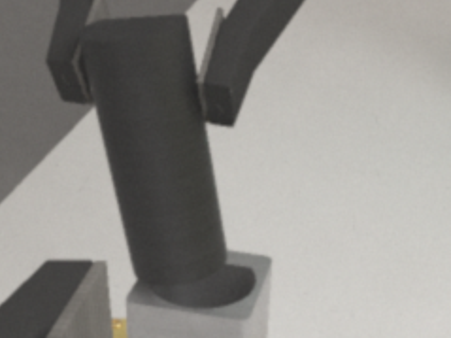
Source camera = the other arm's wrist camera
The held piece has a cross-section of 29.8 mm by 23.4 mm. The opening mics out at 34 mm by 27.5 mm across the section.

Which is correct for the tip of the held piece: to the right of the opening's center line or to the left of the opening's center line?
Left
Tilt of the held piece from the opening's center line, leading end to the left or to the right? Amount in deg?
Right, 10°
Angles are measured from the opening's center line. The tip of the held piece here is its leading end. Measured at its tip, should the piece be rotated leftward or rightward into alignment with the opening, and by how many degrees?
Leftward, 10°
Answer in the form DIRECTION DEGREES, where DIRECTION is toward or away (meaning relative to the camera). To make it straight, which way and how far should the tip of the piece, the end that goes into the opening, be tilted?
away 3
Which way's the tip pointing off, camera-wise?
Toward the camera.
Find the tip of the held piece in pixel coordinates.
(180, 261)
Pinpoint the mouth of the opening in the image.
(202, 278)
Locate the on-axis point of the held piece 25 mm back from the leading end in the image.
(165, 188)
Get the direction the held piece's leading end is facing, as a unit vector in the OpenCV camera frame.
[0.10, 0.86, 0.49]
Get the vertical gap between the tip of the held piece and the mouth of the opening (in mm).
5.4 mm
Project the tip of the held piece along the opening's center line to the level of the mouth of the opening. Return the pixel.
(180, 275)
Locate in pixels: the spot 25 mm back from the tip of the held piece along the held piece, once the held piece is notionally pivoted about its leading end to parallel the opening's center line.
(180, 189)
